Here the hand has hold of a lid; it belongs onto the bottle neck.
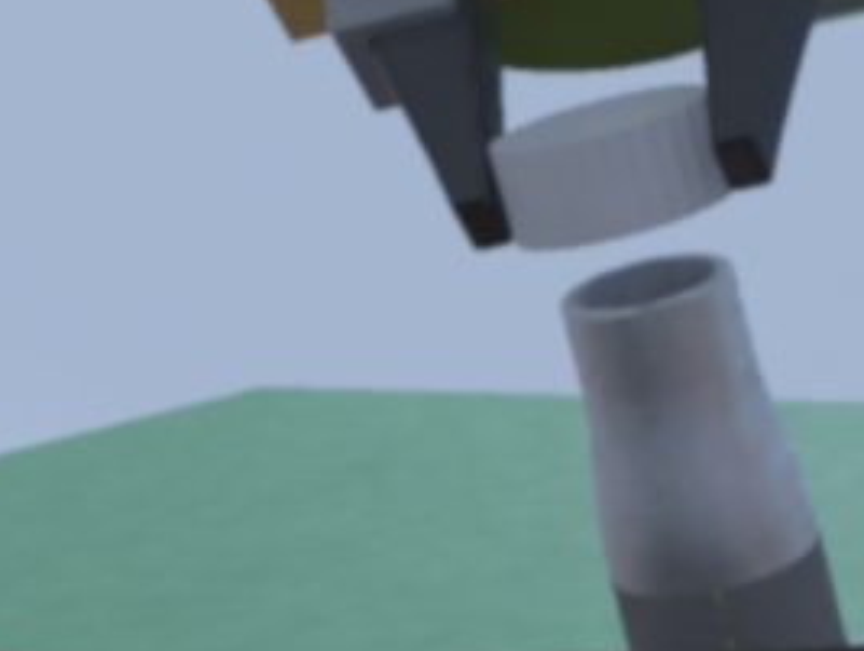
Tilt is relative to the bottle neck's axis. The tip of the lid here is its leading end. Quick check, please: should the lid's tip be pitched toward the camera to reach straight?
No
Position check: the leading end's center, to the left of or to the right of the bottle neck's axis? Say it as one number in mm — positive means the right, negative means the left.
-0.4
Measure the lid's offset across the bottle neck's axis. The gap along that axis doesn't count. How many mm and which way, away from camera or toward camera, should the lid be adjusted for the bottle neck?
3.2 mm away from the camera.
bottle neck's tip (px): (645, 283)
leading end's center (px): (625, 215)
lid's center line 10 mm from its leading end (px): (604, 140)
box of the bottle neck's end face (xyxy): [562, 252, 729, 314]
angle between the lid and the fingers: 48 degrees
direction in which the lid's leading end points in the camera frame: [0.27, 0.96, 0.11]
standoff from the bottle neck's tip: 10.2 mm
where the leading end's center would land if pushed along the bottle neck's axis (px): (644, 290)
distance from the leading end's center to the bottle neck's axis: 3.2 mm
